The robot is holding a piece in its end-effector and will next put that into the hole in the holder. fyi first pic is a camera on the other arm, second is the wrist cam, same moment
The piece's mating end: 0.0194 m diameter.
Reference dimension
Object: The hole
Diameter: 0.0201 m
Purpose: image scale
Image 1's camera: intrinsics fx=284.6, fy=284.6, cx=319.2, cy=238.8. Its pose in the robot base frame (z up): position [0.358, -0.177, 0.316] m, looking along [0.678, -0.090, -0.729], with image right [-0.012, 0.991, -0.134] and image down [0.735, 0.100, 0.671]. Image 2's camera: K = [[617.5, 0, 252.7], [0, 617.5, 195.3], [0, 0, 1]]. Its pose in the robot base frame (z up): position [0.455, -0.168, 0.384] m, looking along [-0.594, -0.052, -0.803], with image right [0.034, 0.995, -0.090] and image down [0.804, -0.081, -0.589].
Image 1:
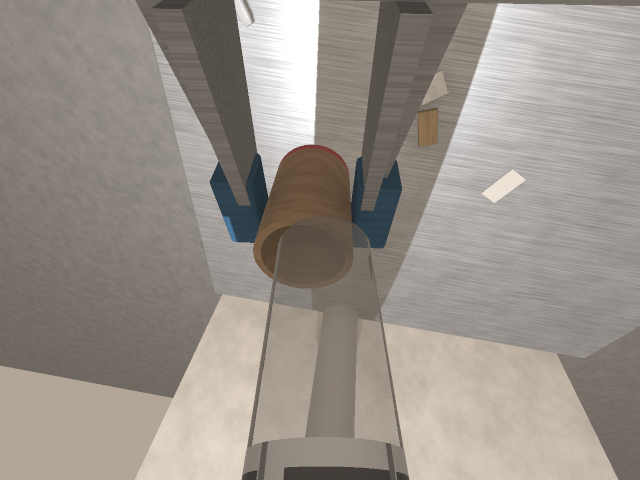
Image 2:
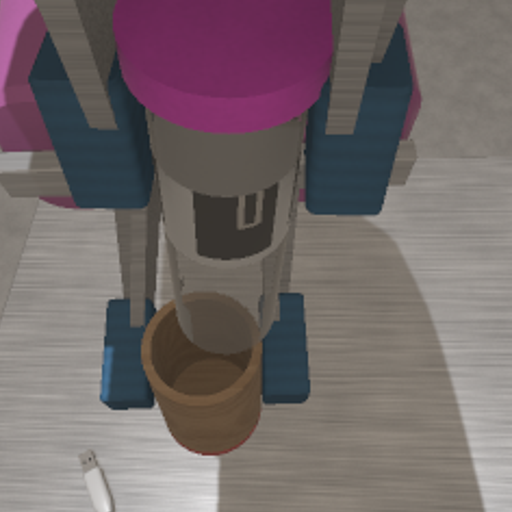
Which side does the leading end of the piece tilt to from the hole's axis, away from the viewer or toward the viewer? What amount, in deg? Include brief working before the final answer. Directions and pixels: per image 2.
If it were straight, the piece would be seen about 26° from end-on
It's seen about 24° from end-on
Its tail end leans 26 - 24 = 2° toward the viewer, so its leading end points away from the viewer
Answer: 2 deg away
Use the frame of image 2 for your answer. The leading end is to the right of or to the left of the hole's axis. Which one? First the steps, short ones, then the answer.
Leading end at (226, 308), hole at (201, 345)
Gap along the axis ≈ 2.8 mm
Pushed straight in, it lands at (226, 315)
Its miss has a component of 28.8 px to the right
Scale that way ≈ 5.05 px/mm
Offset = 28.8 / 5.05 = 5.7 mm
Answer: right
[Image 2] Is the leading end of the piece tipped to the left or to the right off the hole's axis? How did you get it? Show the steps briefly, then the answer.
Leading end at (226, 308)
50 mm back along its center line: (226, 150)
If it were straight, that would be at (209, 140)
The difference has a component of 15.0 px to the right
At about 7.55 px/mm, that's 15.0 / 7.55 = 2.0 mm
Its tail end leans asin(2.0 / 50) = 2° that way, so its leading end points to the left
Answer: left
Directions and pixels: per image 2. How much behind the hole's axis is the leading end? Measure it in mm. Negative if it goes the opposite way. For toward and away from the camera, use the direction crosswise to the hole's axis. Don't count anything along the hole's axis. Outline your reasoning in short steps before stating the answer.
Image 2: leading end at (226, 308), hole at (201, 345)
Image 1: leading end at (324, 247), hole at (303, 257)
Let g be the gap along the axis, d the offset away from image 2's camera, and s the offset to the right in image 2
s ≈ 5.7 mm
In image 2 it looks 5.9 mm out along the axis: 0.4 g + 0.92 d - 0.05 s = 5.9
In image 1 it looks -2.6 mm out along the axis: 0.73 g - 0.67 d - 0.17 s = -2.6
Solving: g = 2.8 mm, d = 5.5 mm
Answer: 5.5
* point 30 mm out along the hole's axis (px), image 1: (285, 394)
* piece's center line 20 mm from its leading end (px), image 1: (324, 336)
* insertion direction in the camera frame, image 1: [0.05, -0.68, 0.74]
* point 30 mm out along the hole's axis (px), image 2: (187, 268)
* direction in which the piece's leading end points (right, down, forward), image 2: [-0.04, 0.57, 0.82]
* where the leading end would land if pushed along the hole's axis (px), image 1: (324, 239)
